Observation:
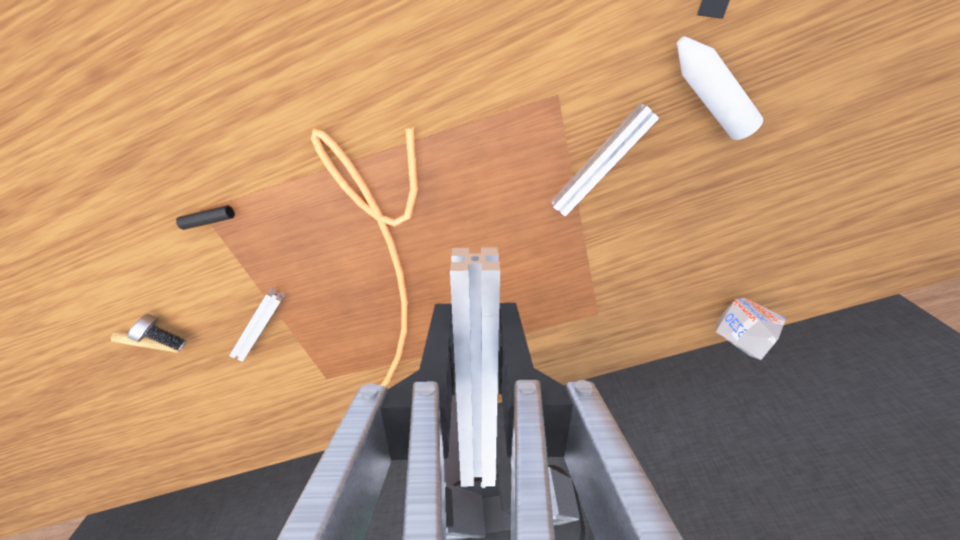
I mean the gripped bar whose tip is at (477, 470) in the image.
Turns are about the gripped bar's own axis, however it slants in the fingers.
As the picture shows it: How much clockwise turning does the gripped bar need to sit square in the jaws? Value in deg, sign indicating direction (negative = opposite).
0

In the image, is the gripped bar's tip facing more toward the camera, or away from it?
away
